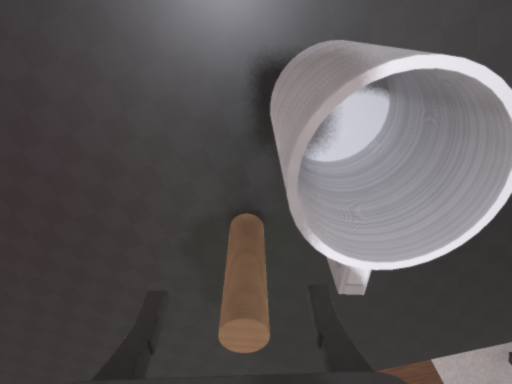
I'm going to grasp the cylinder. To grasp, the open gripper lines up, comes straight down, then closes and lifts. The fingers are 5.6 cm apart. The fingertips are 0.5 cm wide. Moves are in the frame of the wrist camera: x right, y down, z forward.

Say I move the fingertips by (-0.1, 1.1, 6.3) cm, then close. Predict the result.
It's held firmly, and lifts cleanly.

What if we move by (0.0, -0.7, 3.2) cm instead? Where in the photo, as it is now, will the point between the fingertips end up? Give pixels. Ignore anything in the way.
(241, 258)

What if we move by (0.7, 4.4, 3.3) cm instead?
(255, 358)

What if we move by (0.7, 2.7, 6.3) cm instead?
(255, 303)

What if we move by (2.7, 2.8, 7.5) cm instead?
(285, 299)

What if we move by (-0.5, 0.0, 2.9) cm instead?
(232, 274)

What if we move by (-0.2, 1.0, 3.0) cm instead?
(238, 295)

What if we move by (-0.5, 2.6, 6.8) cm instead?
(237, 300)

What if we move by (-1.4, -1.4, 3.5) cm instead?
(214, 244)
